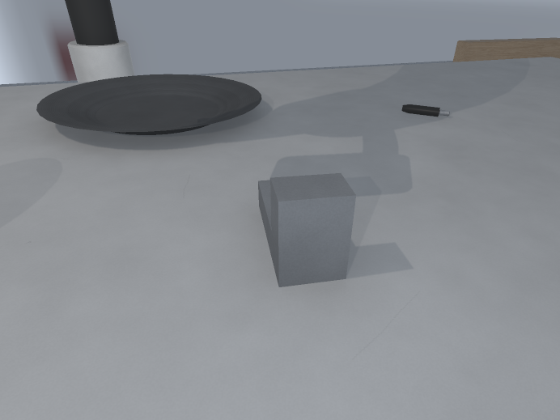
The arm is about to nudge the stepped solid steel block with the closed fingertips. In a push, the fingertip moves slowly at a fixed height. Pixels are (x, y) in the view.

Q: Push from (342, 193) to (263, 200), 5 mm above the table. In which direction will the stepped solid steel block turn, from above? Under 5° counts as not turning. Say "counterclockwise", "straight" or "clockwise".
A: counterclockwise
